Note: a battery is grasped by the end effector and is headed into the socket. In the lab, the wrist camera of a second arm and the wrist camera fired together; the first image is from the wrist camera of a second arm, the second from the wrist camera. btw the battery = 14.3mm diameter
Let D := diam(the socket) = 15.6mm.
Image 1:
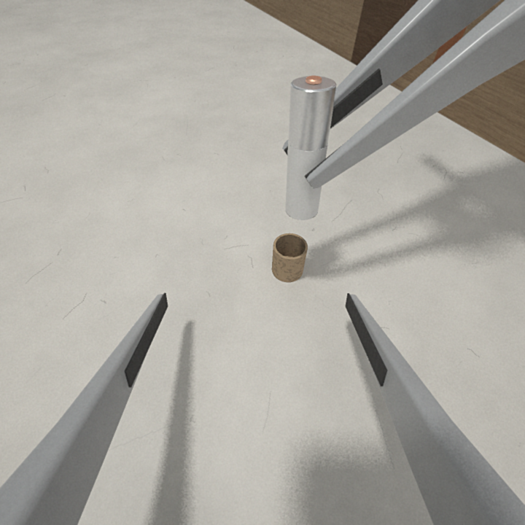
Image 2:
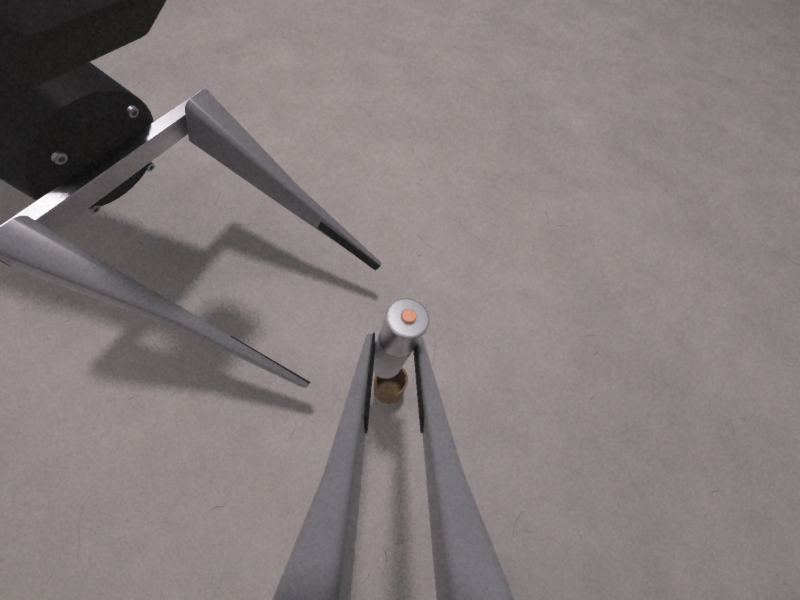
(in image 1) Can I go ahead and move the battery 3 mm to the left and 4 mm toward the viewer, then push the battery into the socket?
Not yet. That move goes the wrong way. Tilt the battery's tail end 3 degrees to the right and 4 degrees toward the viewer, pivoting on its tip. Move the battery 3 mm to the left and 4 mm away from the viewer. Then push it straight in.
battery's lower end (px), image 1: (301, 210)
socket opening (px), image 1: (290, 245)
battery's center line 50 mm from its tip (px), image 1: (313, 82)
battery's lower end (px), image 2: (385, 363)
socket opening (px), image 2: (391, 378)
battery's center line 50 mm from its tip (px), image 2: (408, 317)
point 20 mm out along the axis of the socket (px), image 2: (394, 368)
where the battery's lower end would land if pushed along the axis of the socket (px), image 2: (382, 379)
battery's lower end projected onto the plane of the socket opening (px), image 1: (295, 251)
